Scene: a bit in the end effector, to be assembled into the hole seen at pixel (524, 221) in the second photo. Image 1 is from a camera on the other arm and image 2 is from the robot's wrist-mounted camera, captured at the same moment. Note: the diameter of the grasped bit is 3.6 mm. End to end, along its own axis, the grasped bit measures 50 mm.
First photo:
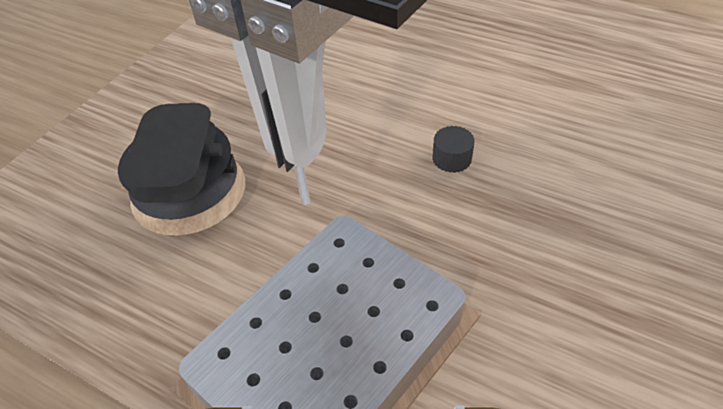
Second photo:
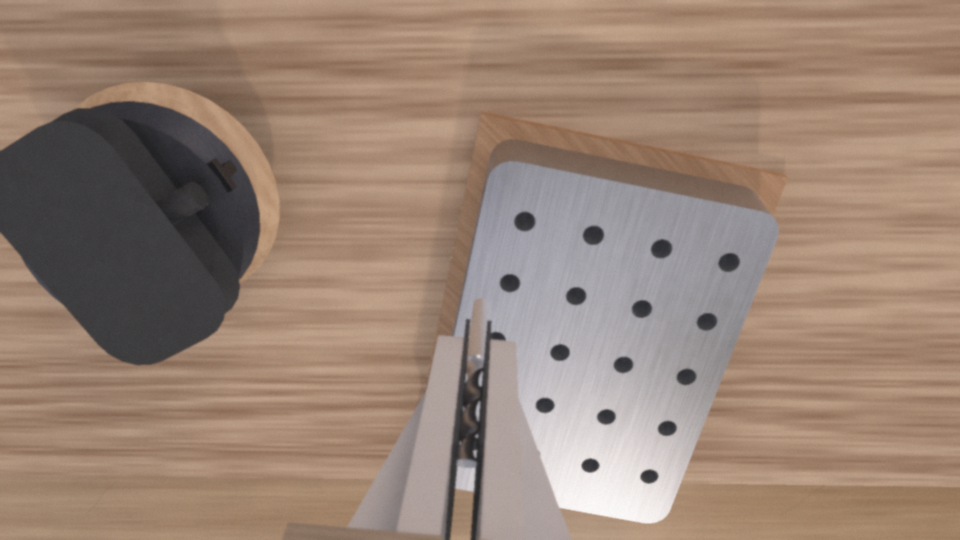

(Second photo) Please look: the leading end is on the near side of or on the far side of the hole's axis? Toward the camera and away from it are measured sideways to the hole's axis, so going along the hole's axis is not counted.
Far side

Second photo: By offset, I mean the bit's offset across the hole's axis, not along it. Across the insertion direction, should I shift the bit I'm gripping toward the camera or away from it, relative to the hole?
I should shift it toward the camera.
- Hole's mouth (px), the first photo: (339, 243)
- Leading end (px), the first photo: (305, 201)
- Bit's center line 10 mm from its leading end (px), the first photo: (302, 185)
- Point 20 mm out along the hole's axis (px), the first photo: (335, 214)
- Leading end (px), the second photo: (481, 304)
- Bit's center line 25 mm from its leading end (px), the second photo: (475, 371)
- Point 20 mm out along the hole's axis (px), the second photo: (525, 257)
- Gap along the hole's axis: 29.9 mm
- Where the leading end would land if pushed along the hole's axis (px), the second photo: (486, 245)
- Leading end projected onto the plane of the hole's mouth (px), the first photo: (314, 245)

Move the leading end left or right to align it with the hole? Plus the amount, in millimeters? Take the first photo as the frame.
Right, 11.0 mm

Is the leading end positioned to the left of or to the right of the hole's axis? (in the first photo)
Left
